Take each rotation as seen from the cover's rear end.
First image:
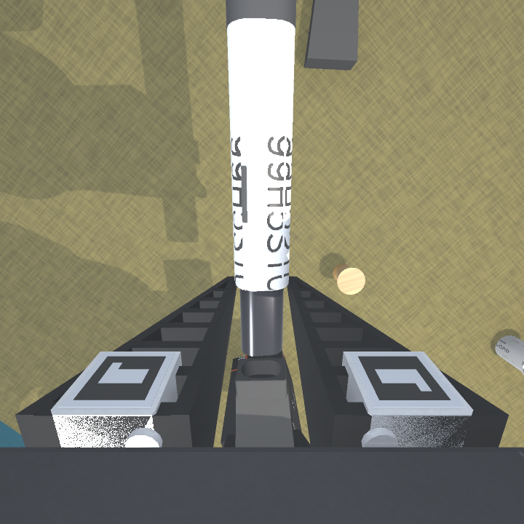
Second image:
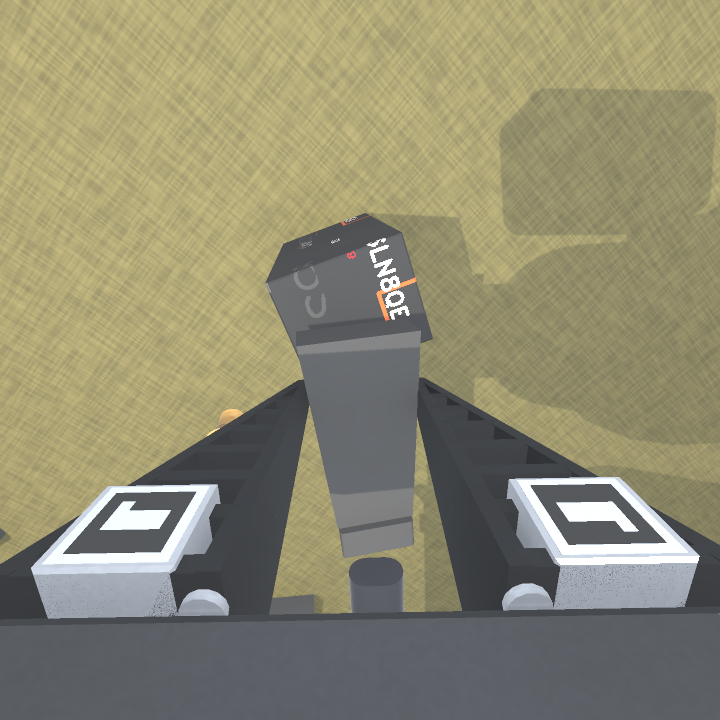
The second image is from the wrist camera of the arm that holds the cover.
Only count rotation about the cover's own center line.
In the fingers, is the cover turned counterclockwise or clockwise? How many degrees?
counterclockwise, 9°
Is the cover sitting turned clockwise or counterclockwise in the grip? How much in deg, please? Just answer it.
counterclockwise, 9°
